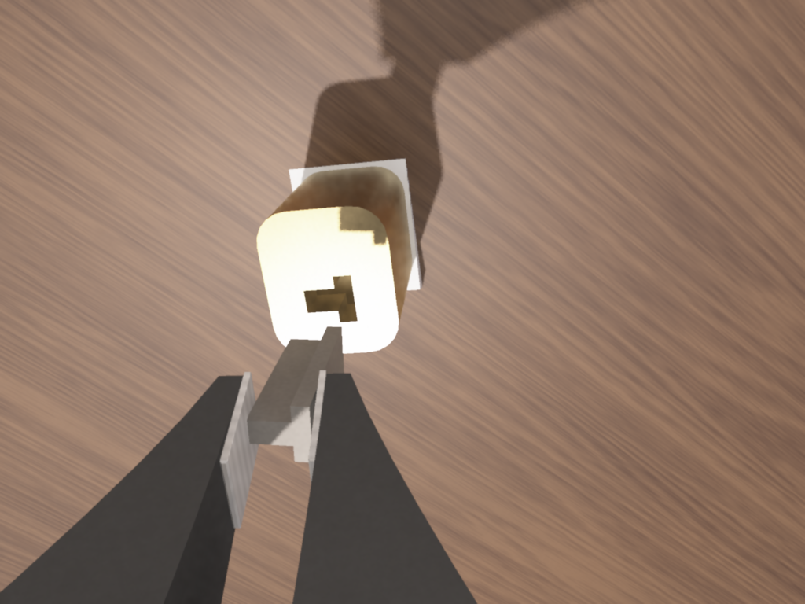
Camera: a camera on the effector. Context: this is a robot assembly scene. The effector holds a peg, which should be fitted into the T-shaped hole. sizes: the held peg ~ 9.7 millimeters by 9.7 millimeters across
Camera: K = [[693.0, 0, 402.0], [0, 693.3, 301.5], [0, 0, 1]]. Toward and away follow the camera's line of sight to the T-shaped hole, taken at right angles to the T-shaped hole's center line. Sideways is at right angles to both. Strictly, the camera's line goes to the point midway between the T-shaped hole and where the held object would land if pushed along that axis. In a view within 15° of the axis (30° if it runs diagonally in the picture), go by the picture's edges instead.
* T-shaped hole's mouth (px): (329, 300)
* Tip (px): (317, 349)
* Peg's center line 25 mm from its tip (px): (282, 425)
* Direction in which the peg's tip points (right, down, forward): [0.10, -0.40, 0.91]
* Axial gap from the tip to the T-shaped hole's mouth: 25.4 mm
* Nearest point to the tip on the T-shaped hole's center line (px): (303, 354)
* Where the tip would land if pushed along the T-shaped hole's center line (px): (341, 295)
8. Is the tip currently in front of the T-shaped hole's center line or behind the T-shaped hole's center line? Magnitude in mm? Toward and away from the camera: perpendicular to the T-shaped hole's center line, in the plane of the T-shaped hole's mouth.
In front, 2.2 mm
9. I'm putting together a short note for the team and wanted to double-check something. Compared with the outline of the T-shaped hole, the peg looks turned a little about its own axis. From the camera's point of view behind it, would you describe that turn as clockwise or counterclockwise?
Clockwise
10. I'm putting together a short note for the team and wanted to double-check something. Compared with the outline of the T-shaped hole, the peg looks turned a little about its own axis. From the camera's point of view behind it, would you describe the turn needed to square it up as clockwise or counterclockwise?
Counterclockwise
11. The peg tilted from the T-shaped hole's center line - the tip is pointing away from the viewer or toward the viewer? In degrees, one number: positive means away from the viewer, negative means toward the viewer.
0
